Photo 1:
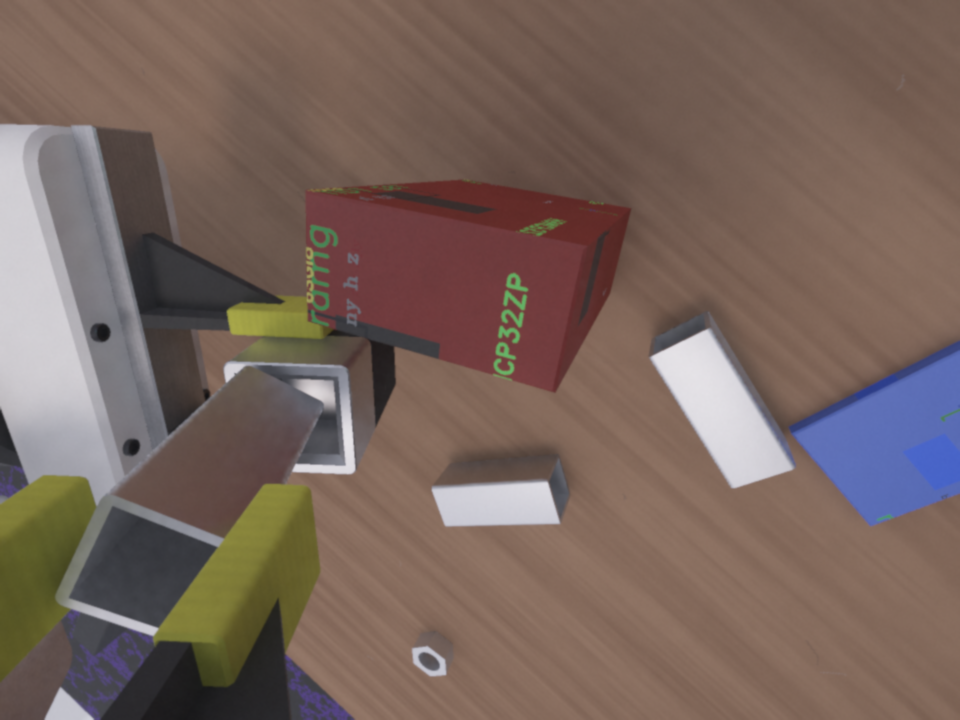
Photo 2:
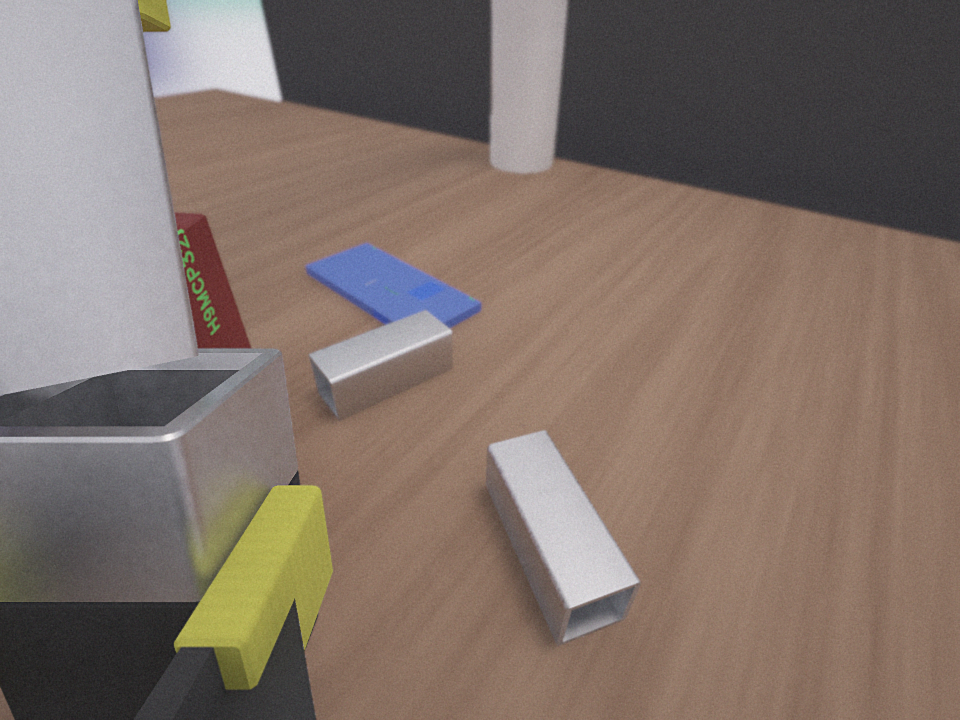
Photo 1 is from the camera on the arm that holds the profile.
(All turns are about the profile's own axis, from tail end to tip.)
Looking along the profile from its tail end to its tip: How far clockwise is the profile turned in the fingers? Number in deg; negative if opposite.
30
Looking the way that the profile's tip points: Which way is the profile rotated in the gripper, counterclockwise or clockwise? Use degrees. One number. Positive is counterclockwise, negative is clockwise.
-30
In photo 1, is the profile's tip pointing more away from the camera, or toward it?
Away
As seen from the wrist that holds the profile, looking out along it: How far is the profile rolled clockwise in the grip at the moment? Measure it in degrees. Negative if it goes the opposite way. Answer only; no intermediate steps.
30
